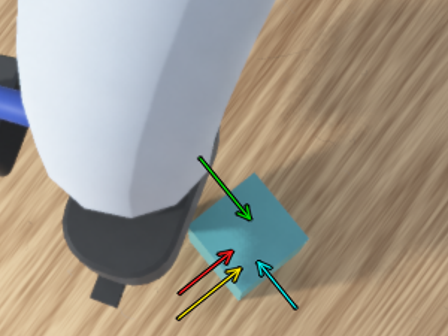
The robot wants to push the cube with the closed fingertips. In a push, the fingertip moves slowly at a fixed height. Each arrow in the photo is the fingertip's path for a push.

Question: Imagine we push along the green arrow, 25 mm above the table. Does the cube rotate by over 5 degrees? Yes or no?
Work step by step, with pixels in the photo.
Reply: The push goes from (200, 158) to (249, 218).
In the photo, it goes mostly down.
The center of mass is at (246, 239).
The push's line passes right of the center of mass.
Pushing down, right of the center of mass, turns it clockwise.
Answer: Yes
